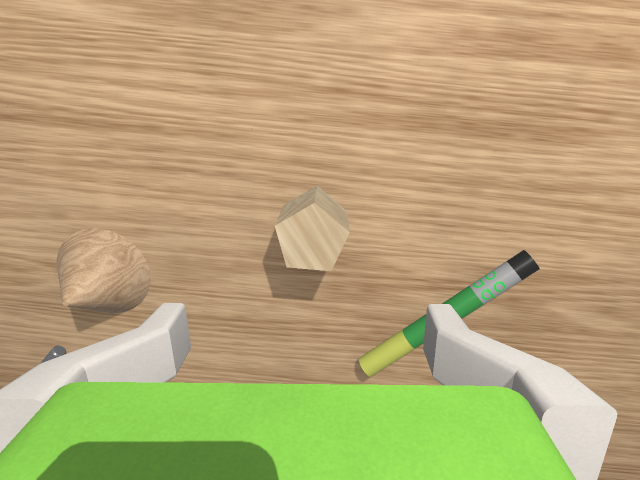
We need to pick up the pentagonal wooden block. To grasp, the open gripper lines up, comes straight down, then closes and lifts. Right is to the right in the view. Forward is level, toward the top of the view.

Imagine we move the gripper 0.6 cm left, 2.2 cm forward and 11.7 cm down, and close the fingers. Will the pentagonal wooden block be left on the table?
Yes

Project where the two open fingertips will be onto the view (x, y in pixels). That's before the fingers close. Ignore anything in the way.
(237, 191) and (377, 190)

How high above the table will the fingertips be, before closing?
1.9 cm
